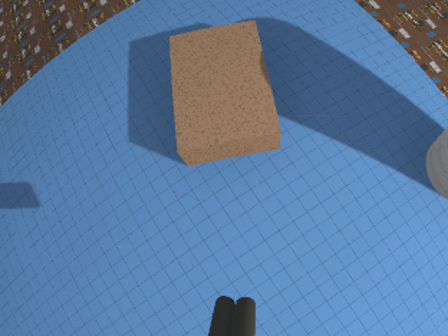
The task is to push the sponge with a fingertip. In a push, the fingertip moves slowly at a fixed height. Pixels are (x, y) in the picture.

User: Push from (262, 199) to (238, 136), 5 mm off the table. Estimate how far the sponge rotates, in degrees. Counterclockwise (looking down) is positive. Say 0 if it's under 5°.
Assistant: 0
